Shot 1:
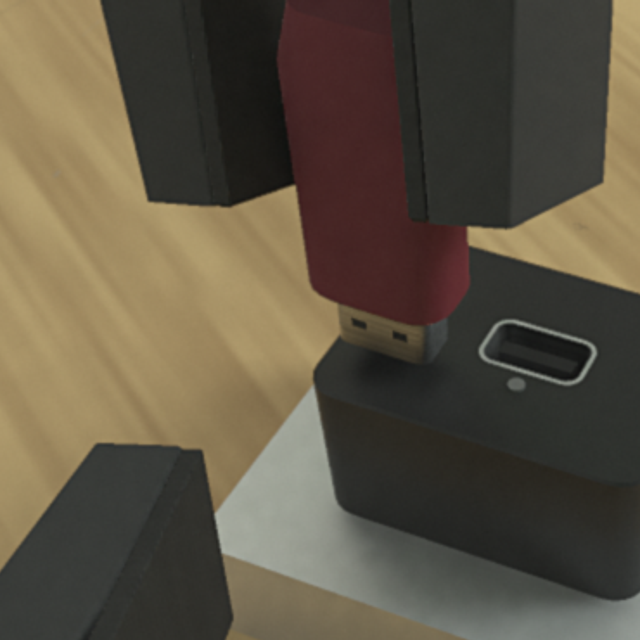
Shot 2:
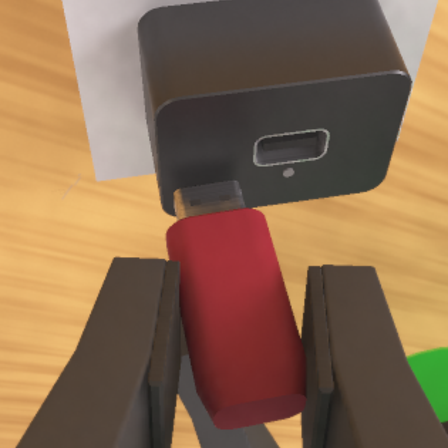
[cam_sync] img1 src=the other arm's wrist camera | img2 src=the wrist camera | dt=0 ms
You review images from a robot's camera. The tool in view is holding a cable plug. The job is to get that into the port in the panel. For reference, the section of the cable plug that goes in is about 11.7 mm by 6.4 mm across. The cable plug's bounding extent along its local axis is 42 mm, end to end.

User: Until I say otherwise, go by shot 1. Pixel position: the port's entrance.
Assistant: (537, 351)

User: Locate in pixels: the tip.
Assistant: (394, 337)

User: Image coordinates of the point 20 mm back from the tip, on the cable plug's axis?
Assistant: (382, 196)

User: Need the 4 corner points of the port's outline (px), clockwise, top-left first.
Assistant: (502, 319), (596, 347), (574, 385), (478, 356)

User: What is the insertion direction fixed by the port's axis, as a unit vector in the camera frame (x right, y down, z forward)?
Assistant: [-0.02, 0.64, 0.77]

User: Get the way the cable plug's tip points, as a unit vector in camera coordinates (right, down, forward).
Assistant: [-0.05, 0.64, 0.77]

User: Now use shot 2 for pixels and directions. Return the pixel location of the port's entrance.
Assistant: (291, 147)

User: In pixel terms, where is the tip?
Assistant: (206, 194)

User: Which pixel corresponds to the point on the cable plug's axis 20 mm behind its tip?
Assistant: (229, 289)

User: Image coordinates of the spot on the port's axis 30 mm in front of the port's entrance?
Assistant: (334, 294)

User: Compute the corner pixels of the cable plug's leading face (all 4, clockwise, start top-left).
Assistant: (172, 188), (239, 178), (238, 201), (174, 211)

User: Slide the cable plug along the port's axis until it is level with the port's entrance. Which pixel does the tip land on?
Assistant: (204, 184)

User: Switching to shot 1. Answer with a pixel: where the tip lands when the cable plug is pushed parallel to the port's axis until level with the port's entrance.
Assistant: (396, 352)

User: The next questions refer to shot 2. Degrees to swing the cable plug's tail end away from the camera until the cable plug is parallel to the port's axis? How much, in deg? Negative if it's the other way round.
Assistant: 0

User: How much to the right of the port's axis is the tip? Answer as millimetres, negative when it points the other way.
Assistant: -16.3

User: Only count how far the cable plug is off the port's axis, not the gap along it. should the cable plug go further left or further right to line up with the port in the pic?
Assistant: further right

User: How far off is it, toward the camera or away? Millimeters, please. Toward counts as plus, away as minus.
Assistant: -3.5 mm

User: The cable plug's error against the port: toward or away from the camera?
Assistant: Away

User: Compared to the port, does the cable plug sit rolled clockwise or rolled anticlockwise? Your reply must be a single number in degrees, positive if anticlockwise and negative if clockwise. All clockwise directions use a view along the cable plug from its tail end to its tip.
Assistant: 0

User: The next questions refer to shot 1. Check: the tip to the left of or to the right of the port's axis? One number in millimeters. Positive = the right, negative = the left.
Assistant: -16.6

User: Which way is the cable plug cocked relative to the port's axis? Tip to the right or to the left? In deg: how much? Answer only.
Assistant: 1° left

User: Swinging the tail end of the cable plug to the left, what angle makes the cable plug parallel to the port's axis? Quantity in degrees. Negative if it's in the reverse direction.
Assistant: 1
